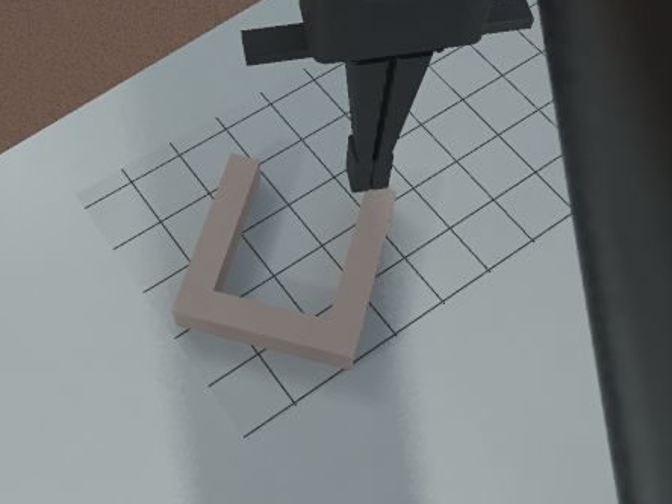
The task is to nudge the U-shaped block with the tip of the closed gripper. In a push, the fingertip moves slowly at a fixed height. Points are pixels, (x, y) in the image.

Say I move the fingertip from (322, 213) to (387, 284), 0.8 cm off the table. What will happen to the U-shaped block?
It slides, and turns clockwise by about 30° (seen from above).
